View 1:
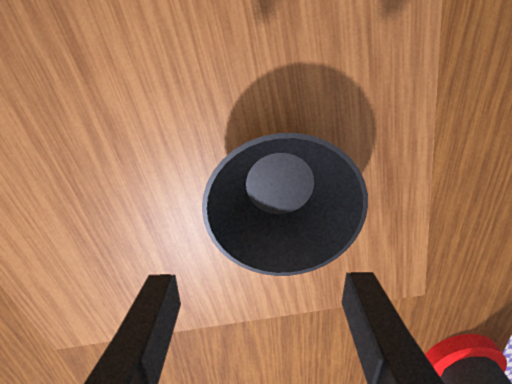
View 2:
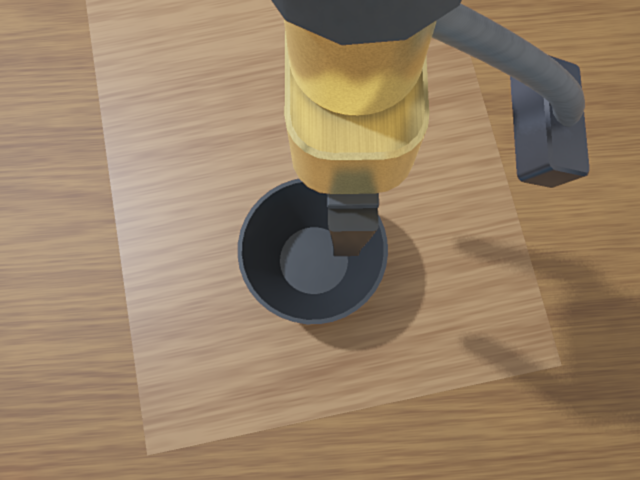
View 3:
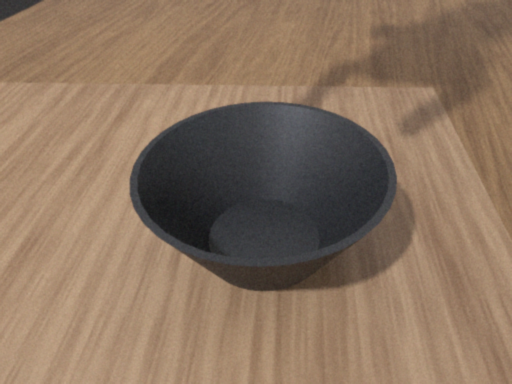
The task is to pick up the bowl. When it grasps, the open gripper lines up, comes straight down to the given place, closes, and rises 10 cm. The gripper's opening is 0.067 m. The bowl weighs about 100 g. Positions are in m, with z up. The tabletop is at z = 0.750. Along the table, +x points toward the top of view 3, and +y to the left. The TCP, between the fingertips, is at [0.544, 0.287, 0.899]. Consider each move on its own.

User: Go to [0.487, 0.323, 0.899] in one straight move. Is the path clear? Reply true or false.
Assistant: true

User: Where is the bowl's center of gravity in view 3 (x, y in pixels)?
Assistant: [263, 209]

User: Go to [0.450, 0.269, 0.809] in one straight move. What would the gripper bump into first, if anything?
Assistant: Nothing

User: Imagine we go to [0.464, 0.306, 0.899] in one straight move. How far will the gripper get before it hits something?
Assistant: All the way
